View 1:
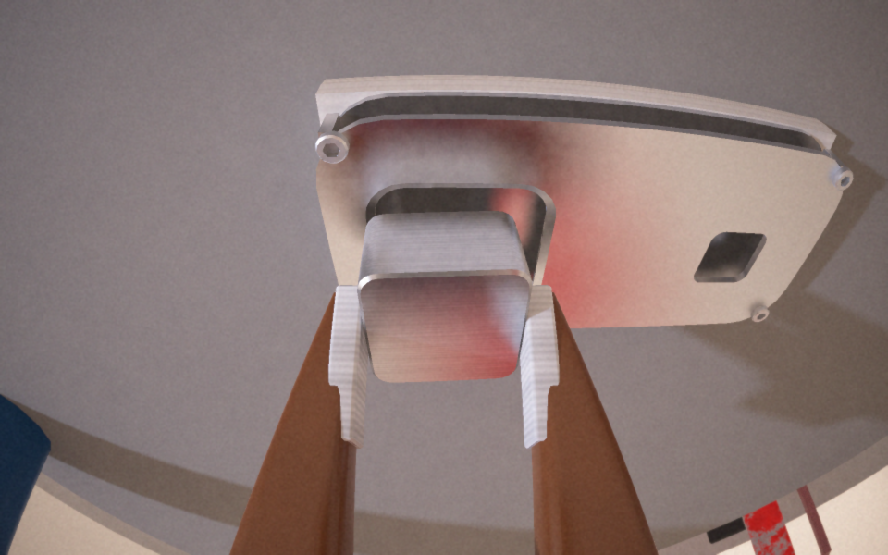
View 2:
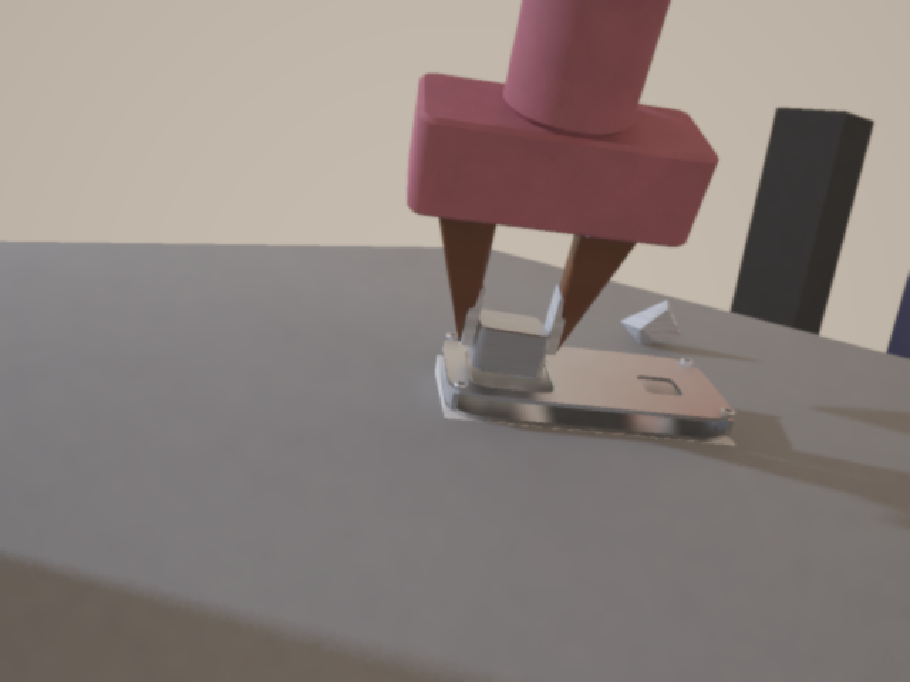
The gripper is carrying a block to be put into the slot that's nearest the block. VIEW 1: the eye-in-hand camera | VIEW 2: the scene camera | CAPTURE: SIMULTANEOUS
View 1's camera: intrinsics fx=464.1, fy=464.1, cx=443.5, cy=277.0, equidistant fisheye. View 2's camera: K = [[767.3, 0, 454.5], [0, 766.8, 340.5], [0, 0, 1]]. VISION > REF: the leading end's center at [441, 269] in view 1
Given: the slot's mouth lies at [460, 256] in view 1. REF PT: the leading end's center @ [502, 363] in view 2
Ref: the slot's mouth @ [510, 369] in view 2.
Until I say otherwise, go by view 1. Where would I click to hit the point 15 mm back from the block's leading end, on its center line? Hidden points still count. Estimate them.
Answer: [444, 313]

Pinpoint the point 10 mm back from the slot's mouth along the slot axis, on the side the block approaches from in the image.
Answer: [461, 286]

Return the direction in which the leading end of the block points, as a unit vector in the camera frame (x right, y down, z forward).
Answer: [-0.05, -0.66, 0.75]

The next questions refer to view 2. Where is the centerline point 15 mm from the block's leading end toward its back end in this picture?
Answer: [508, 334]

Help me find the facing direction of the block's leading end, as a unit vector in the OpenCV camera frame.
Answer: [-0.18, 0.94, 0.29]

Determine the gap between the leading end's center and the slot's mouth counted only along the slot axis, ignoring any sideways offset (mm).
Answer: 3.6

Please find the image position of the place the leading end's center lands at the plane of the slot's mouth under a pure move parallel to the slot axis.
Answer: [501, 369]

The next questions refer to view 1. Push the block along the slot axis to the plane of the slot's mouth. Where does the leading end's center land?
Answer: [441, 258]

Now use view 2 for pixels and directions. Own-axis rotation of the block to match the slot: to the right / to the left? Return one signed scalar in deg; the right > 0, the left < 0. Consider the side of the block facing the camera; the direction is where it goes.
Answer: 0

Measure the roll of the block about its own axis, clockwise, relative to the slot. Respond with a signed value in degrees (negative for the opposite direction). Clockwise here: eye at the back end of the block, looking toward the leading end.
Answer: 0

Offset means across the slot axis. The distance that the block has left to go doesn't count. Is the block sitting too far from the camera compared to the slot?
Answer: No

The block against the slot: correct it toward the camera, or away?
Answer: away

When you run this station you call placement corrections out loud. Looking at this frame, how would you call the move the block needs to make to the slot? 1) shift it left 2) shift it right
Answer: 2

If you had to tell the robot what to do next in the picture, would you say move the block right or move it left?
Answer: I'd say move it right.

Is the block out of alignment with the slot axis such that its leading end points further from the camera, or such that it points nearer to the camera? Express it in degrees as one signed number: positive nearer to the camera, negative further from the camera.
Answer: +6

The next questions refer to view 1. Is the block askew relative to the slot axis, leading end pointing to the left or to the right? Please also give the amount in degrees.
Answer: 3 degrees left
